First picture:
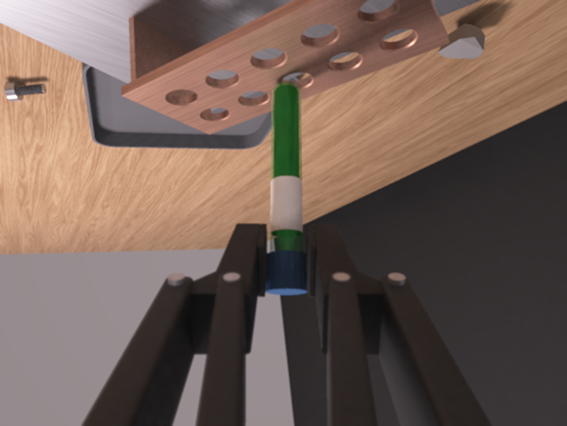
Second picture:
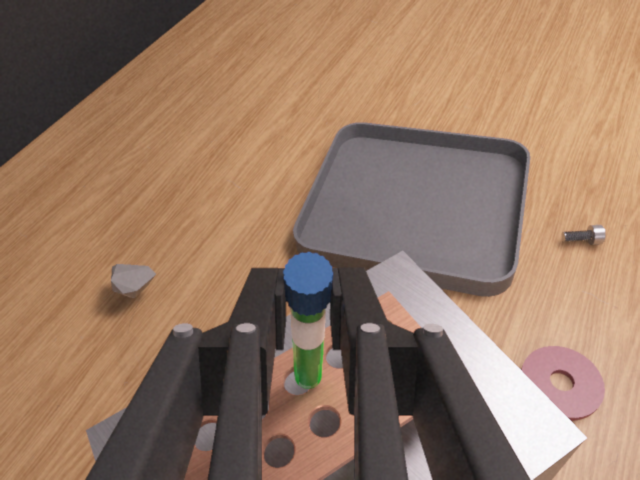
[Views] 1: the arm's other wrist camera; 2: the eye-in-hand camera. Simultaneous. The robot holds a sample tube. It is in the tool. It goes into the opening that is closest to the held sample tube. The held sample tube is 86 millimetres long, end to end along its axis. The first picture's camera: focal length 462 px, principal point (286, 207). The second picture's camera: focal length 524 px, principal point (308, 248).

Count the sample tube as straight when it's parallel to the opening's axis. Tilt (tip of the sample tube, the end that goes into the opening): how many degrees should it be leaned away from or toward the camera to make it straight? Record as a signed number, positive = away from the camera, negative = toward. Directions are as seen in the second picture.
-6°
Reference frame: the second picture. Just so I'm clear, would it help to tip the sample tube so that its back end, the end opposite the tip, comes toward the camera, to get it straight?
No
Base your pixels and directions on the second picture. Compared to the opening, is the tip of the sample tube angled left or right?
Left.
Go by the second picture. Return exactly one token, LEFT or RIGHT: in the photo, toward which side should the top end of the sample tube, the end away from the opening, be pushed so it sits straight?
LEFT
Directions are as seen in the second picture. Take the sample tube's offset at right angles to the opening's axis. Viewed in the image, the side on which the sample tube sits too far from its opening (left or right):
Right
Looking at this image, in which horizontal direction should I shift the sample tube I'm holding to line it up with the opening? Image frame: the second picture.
To the left.
